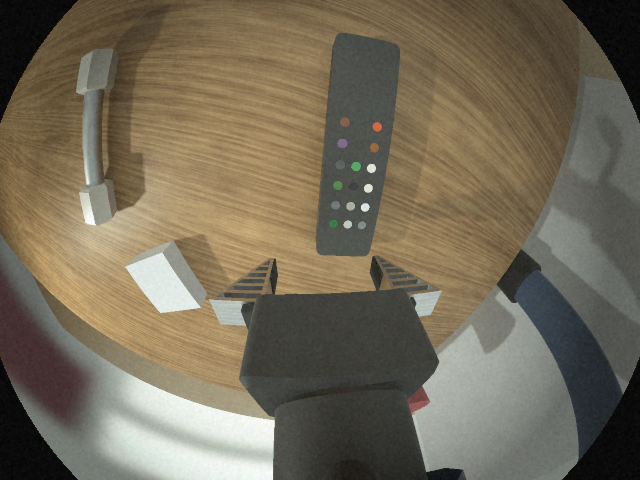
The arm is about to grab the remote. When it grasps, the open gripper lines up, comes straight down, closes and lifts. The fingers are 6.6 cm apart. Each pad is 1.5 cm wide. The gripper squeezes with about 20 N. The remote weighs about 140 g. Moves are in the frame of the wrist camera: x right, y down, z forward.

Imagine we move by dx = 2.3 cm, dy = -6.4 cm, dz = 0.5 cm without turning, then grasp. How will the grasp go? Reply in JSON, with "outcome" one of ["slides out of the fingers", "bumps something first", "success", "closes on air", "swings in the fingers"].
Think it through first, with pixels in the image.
Open fingertips: [310, 177] and [396, 179]
Their height above the table: 2.3 cm
Way in: clear.
Between the pads: nothing. They close 0.3 cm short of it.
Answer: {"outcome": "closes on air"}

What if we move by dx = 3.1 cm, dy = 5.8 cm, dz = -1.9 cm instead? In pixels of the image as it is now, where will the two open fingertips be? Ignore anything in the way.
[321, 356] and [414, 345]
